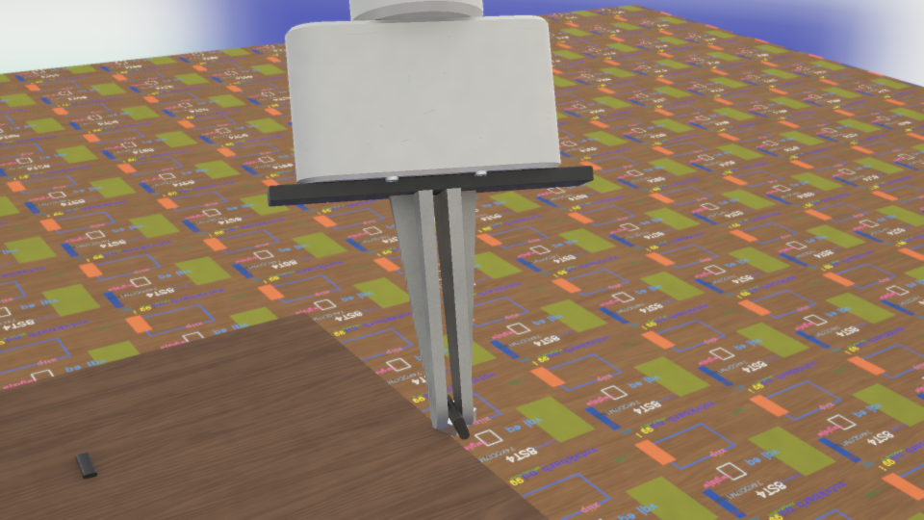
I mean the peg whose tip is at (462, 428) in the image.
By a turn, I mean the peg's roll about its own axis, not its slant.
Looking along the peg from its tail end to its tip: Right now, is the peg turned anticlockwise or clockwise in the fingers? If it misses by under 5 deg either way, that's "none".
clockwise
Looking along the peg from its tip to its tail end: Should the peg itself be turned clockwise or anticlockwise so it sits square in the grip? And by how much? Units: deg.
clockwise, 18 deg
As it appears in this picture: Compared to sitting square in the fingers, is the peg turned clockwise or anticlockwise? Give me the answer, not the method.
anticlockwise
